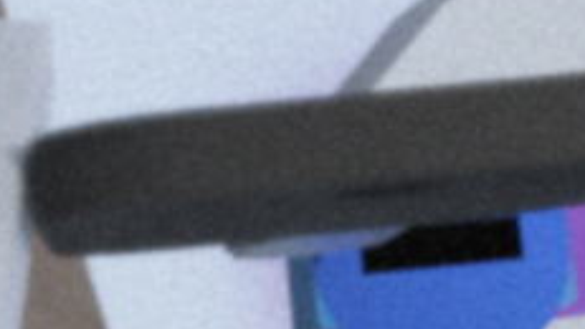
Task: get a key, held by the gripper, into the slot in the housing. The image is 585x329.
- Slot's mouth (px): (441, 245)
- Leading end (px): (293, 239)
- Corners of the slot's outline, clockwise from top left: (358, 231), (519, 215), (524, 259), (362, 275)
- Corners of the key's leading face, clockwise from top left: (268, 224), (315, 219), (318, 254), (271, 259)
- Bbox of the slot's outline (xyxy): [358, 215, 524, 275]
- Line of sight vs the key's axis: 6°
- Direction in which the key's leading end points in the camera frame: [-0.11, 0.27, 0.96]
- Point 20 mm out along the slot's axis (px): (492, 199)
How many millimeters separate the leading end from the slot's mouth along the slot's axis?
Unclear when looking along the axis: roughly 0 to 12 mm. A look from the side would help.
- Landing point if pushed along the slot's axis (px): (292, 242)
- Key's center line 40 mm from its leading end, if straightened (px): (347, 120)
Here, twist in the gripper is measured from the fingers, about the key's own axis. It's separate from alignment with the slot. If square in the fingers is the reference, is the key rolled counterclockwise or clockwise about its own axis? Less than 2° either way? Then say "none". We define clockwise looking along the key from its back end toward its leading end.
Counterclockwise
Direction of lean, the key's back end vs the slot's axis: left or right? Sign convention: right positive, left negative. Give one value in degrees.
1
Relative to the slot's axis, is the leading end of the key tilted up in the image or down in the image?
Up
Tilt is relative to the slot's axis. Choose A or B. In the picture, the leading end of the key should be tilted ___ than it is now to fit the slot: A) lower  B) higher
A
